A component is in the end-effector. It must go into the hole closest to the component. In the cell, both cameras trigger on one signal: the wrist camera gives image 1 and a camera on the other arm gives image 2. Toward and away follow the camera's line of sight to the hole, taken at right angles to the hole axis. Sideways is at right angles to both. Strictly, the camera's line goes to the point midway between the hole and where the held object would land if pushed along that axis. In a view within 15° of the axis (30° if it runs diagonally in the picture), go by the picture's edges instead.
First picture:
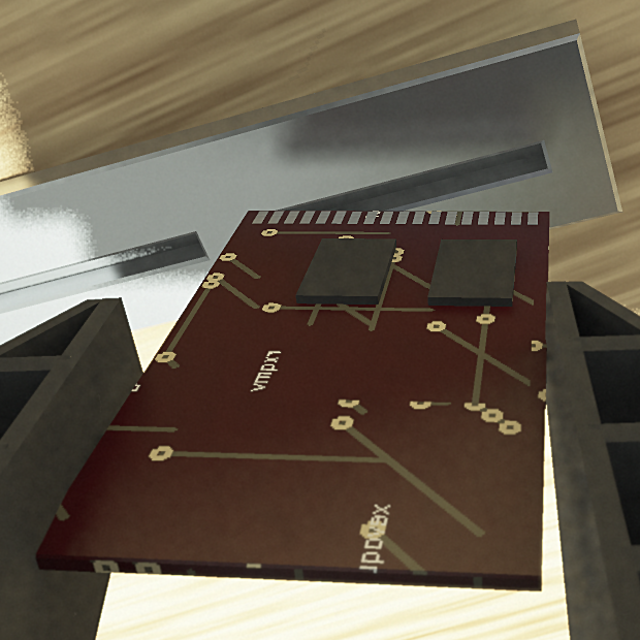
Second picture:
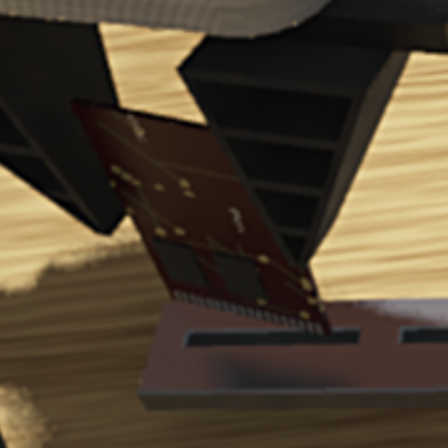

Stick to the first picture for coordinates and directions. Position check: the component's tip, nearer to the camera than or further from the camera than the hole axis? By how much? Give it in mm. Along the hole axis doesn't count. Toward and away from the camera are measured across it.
nearer, 2.2 mm
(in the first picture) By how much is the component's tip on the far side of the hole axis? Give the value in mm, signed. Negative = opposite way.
-2.2
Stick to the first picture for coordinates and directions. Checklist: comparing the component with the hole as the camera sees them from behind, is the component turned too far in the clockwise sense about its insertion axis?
Yes
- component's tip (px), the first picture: [397, 216]
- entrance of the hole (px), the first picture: [400, 194]
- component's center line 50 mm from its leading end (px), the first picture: [310, 476]
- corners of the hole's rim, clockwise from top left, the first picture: [259, 218], [541, 144], [548, 170], [269, 241]
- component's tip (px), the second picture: [251, 315]
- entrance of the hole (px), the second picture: [271, 336]
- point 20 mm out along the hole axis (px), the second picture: [245, 282]
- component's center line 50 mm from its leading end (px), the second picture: [183, 159]
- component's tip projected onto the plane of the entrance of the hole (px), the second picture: [265, 343]
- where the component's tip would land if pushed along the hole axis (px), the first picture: [404, 180]
